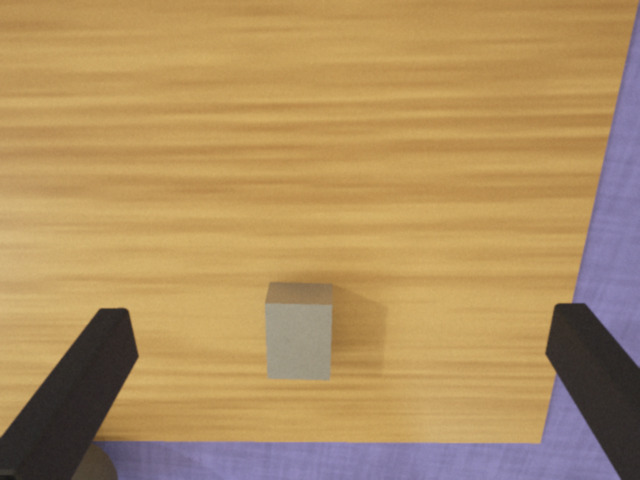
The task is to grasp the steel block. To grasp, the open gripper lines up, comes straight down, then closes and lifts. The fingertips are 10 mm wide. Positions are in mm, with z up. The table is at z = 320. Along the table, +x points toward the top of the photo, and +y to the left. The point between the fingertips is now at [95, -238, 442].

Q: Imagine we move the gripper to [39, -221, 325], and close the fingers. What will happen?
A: It's held firmly, and lifts cleanly.

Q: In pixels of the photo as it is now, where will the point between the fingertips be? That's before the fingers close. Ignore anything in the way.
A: [298, 283]

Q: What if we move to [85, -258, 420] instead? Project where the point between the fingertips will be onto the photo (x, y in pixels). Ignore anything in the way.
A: [418, 313]
